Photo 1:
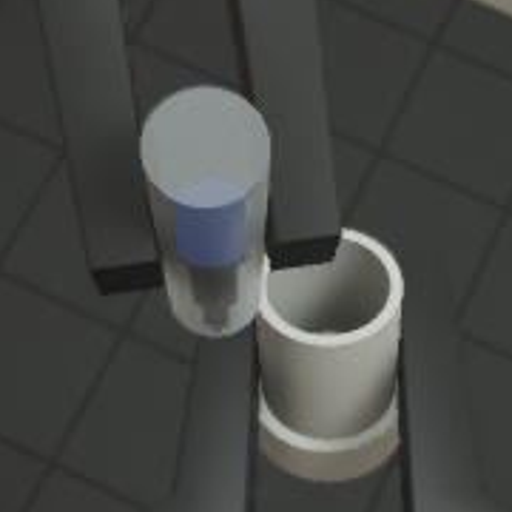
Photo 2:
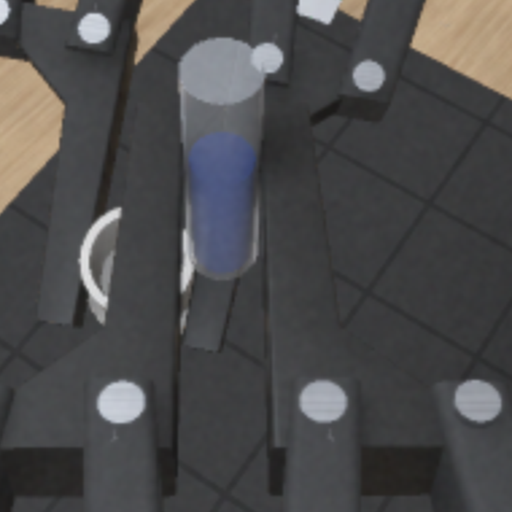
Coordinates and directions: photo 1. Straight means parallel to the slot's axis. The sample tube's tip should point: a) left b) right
b

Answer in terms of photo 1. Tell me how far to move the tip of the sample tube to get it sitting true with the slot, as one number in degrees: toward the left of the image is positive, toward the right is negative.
-2°

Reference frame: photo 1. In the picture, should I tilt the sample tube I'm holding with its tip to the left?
No

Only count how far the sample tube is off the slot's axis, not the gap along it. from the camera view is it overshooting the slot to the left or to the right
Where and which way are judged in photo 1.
to the left

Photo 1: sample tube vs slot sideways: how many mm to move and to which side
11.8 mm, right

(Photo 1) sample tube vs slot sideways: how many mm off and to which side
11.8 mm, left

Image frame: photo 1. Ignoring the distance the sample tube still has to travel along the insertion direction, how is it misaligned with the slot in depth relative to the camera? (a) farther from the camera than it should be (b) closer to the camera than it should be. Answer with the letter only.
b

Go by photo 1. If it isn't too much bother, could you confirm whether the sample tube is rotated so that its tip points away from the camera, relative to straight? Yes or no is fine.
Yes

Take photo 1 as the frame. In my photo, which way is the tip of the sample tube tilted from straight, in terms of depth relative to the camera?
Away from the camera

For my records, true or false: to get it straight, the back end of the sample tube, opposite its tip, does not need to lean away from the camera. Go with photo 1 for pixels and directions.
False
